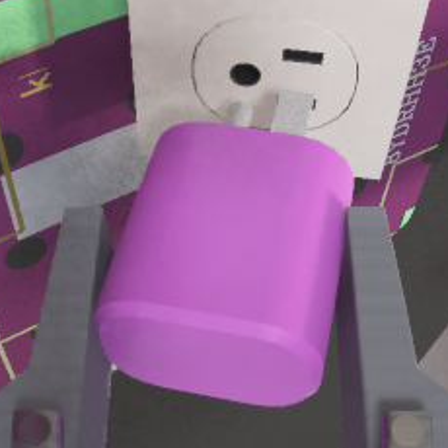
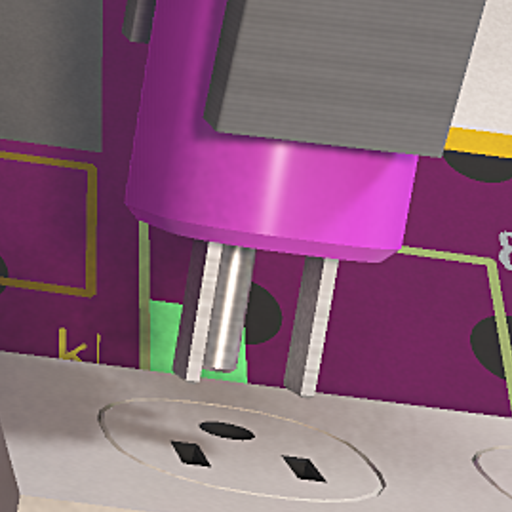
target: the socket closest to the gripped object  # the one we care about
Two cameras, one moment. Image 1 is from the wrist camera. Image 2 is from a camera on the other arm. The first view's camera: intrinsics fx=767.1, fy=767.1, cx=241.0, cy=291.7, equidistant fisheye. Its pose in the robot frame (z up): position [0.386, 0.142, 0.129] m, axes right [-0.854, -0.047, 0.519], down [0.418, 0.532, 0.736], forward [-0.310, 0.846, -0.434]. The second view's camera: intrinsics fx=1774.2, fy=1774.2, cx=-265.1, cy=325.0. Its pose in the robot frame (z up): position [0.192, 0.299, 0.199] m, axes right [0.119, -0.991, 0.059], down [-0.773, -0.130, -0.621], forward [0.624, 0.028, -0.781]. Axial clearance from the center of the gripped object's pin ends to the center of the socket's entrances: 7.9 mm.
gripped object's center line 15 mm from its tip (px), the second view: x=251, y=247
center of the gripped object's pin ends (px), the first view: x=270, y=113
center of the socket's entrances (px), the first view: x=274, y=77
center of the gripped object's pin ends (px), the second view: x=228, y=378
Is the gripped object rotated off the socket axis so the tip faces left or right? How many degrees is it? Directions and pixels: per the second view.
1.6 deg right
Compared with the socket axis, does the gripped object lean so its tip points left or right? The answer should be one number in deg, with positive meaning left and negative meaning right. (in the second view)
-1.6
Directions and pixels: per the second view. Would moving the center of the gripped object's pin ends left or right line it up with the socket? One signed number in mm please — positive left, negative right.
-2.4
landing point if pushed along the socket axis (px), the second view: x=215, y=443
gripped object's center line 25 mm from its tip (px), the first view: x=244, y=208
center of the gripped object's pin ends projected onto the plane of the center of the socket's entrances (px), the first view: x=272, y=86
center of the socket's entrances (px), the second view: x=237, y=446
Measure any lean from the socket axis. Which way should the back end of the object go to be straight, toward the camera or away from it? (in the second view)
Toward the camera, by 6.4°.
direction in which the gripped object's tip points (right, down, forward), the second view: [-0.13, 0.98, 0.14]
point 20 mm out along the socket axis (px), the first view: x=267, y=149
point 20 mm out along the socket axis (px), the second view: x=271, y=278
